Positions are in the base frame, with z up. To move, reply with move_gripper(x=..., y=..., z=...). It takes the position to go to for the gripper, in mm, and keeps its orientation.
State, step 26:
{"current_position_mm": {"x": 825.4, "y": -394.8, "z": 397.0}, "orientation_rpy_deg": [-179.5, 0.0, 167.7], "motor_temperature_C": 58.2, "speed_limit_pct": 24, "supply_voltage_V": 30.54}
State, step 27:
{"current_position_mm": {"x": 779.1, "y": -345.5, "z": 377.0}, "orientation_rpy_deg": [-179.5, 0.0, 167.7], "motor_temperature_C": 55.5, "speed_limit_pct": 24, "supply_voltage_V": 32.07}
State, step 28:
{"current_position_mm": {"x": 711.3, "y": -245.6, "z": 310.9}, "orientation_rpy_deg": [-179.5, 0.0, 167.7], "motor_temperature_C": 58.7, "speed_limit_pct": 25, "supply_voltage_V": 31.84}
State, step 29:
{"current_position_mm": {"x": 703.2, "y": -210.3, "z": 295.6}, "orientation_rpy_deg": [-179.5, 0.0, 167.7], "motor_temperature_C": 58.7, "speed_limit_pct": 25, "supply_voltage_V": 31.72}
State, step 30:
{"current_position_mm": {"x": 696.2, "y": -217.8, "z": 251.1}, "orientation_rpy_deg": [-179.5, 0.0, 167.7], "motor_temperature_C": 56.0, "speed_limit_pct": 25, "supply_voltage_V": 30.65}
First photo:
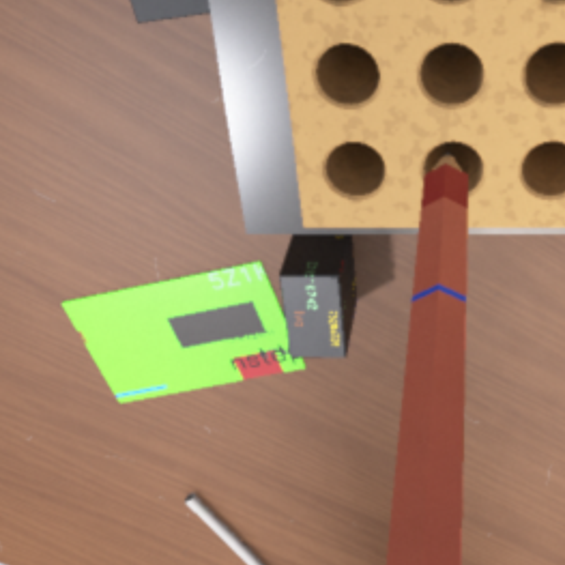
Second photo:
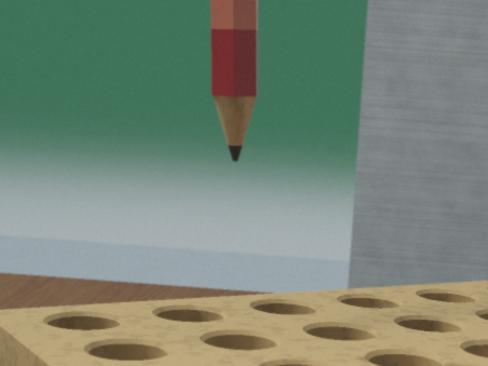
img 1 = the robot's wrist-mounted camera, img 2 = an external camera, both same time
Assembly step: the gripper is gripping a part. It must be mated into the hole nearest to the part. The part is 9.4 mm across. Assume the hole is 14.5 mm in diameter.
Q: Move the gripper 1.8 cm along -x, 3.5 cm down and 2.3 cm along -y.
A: move_gripper(x=678.2, y=-240.8, z=216.1)
